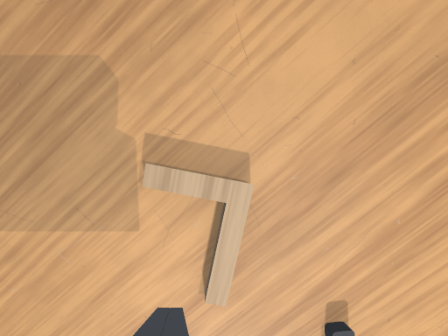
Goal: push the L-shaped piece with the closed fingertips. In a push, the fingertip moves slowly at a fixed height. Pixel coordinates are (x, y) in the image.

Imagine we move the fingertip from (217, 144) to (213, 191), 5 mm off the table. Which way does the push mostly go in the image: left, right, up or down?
down

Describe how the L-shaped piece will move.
It slides along with almost no turn.
